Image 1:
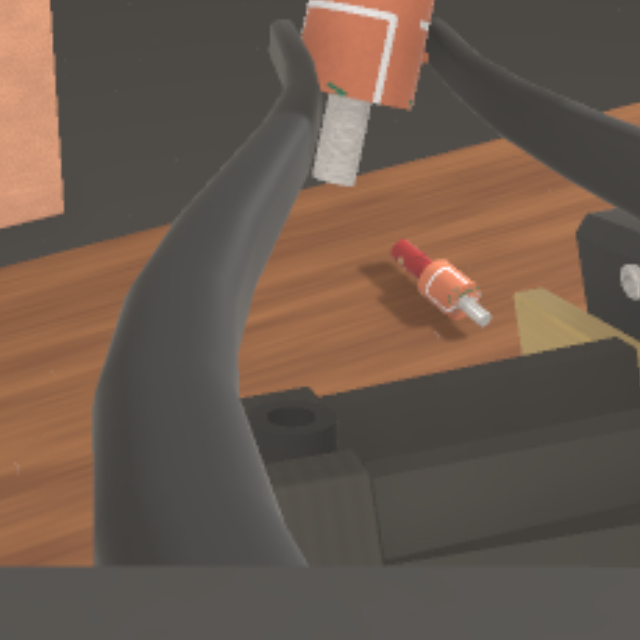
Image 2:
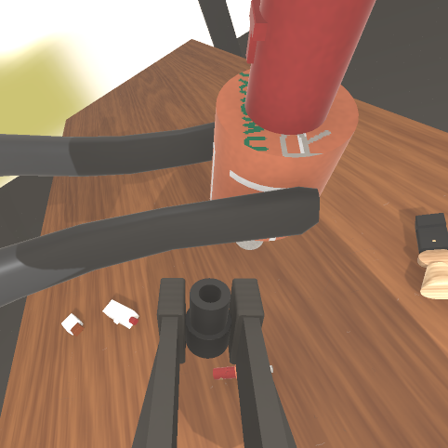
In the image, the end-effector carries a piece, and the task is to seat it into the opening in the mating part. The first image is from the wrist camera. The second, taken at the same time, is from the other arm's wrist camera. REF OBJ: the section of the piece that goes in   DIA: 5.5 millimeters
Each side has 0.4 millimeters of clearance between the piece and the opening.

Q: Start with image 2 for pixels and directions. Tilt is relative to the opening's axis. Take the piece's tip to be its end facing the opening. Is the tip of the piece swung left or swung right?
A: It's swung left.
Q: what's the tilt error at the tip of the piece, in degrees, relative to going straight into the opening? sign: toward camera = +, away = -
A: -15.7°
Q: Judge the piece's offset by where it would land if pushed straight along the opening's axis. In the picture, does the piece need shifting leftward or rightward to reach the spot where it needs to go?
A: It needs shifting leftward.
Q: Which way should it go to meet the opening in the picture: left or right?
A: Left
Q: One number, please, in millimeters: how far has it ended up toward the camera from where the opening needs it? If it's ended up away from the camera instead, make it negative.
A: +7.8 mm
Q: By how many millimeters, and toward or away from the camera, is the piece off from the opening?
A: 7.8 mm toward the camera.
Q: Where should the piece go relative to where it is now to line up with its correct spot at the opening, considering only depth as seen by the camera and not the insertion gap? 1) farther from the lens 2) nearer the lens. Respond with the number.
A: 1
